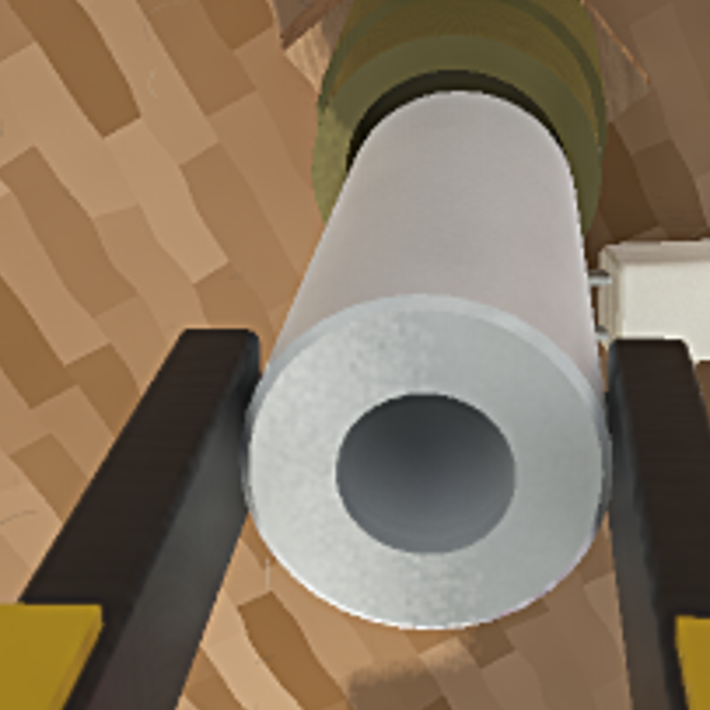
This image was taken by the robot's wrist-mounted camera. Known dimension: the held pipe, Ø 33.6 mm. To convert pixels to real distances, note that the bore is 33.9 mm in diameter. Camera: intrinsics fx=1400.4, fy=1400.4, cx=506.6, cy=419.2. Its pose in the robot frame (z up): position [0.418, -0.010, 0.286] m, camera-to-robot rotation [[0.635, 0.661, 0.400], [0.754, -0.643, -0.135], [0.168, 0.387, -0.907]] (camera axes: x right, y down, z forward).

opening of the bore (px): (456, 178)
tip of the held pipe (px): (461, 206)
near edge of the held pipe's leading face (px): (473, 92)
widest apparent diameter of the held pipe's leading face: 229 px
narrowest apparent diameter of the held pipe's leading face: 221 px
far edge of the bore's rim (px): (445, 278)
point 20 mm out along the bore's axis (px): (450, 232)
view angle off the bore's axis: 22°
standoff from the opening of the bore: 10 mm
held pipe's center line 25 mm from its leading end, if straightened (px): (453, 282)
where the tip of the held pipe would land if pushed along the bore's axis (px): (463, 180)
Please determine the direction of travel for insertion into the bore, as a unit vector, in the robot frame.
[0.00, 0.23, -0.97]
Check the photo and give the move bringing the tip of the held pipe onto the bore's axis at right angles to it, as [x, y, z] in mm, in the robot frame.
[-1.0, -0.6, -0.1]
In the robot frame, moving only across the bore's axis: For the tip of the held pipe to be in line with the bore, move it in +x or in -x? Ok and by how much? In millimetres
1 mm -x
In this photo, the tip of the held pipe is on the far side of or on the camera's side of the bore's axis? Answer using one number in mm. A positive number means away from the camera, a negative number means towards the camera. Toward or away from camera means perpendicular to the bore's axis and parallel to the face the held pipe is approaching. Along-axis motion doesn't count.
0
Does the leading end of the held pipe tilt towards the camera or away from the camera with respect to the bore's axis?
away
